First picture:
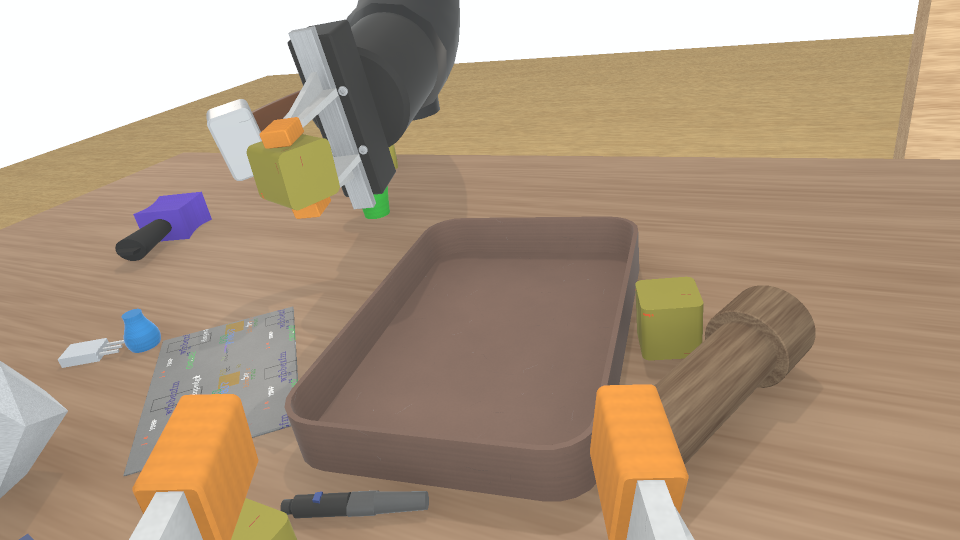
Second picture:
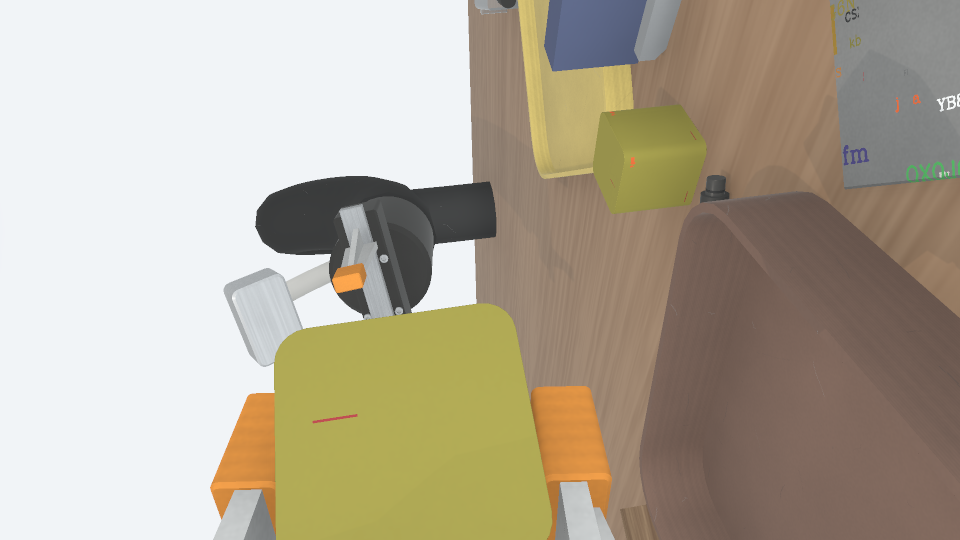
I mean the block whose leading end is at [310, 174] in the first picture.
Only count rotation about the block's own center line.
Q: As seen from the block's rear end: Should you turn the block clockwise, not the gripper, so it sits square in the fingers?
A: yes
